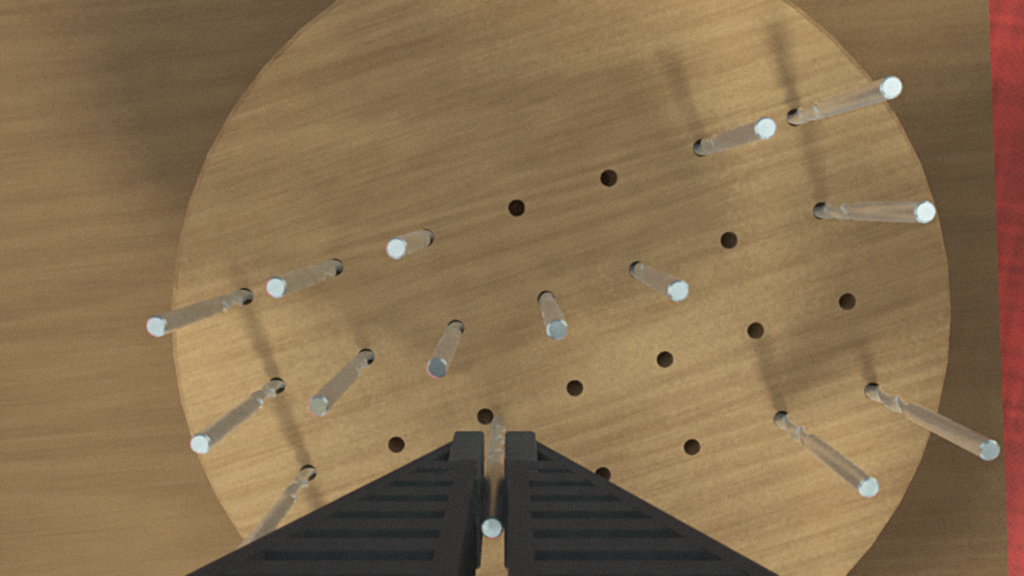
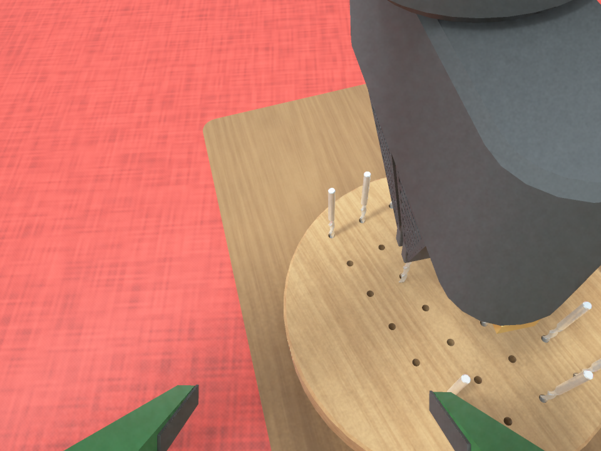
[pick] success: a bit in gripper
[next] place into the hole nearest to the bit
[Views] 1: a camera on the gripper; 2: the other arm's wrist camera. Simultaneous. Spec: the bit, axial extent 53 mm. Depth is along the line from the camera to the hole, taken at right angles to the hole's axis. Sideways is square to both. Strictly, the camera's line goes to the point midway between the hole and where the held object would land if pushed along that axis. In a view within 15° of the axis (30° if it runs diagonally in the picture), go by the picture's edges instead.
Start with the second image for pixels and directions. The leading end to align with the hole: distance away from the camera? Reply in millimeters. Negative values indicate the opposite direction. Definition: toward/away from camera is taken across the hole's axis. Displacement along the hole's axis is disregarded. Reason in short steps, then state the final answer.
The second image: leading end at (401, 281), hole at (402, 276)
The first image: leading end at (498, 422), hole at (485, 416)
Let g be the gap along the axis, d the offset away from the second image's camera, and s the offset to the right in the second image
s ≈ 0.3 mm
In the second image it looks -2.5 mm out along the axis: 0.46 g + 0.89 d = -2.5
In the first image it looks 2.8 mm across the axis (right is positive): -0.91 d + 0.42 s = 2.8
Solving: g = 0.3 mm, d = -2.9 mm
Answer: 2.9
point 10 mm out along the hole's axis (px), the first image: (483, 430)
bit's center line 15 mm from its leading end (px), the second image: (406, 267)
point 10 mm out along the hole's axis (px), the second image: (405, 267)
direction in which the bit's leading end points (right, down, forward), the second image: [0.05, 0.53, 0.85]
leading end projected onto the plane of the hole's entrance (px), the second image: (401, 281)
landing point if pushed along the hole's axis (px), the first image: (498, 422)
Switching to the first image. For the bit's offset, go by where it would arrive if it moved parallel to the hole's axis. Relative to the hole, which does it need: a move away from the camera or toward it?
toward
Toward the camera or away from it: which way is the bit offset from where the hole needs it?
Away
